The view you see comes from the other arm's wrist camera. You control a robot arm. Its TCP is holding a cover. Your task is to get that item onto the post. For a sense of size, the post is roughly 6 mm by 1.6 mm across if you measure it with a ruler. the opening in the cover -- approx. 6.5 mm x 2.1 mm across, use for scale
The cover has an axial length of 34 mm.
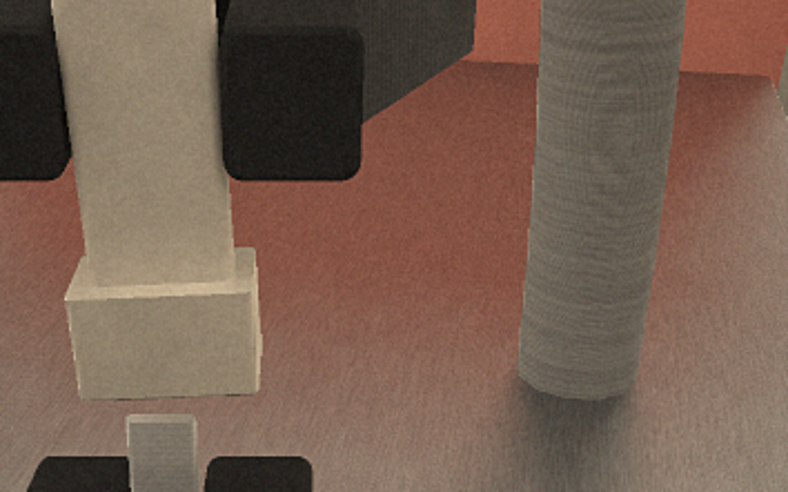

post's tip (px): [160, 418]
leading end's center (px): [174, 372]
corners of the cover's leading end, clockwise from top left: [96, 351], [262, 344], [258, 396], [78, 404]
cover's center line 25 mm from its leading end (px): [139, 54]
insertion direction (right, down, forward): [0.00, 0.86, 0.51]
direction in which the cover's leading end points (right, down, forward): [0.05, 0.86, 0.51]
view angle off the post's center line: 62°
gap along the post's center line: 5.0 mm

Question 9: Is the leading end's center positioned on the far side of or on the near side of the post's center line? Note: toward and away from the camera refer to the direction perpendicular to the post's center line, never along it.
near side

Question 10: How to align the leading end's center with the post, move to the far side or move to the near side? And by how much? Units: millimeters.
far side, 1.7 mm

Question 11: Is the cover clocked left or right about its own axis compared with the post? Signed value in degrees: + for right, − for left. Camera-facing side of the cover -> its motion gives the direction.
0

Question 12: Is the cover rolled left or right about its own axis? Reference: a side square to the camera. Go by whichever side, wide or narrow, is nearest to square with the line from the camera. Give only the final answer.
left

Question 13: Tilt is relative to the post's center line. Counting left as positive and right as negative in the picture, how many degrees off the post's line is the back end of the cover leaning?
3°

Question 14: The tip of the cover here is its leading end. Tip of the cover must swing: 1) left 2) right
1
